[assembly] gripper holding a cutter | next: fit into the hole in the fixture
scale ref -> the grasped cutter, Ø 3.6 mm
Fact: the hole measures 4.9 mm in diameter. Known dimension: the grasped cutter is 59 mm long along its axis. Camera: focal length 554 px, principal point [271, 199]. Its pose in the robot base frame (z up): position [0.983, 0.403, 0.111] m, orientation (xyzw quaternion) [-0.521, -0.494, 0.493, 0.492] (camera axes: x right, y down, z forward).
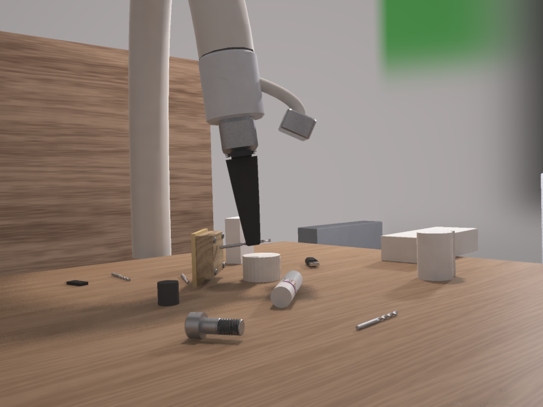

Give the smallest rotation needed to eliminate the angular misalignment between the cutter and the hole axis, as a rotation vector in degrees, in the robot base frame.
[-6, 1, -9]
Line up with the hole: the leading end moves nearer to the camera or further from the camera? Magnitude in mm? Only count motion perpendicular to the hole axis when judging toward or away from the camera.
Hard to tell from this view: somewhere between 14 mm nearer and 11 mm further. A closer look or another angle would help.
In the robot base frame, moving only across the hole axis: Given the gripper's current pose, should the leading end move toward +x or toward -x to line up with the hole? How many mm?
Unclear from this view: somewhere between 12 mm -x and 10 mm +x. A closer look or another angle would help.
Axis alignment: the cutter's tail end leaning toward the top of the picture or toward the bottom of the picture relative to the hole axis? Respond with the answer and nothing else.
up
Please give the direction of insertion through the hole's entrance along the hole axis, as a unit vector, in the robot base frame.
[-0.12, -0.99, 0.00]
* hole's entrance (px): [216, 247]
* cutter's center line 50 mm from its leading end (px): [263, 241]
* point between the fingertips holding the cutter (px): [253, 244]
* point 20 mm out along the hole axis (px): [234, 247]
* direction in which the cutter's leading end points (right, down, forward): [-0.99, 0.14, -0.06]
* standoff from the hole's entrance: 3 mm
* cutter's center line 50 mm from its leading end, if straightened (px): [263, 246]
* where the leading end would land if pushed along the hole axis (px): [217, 247]
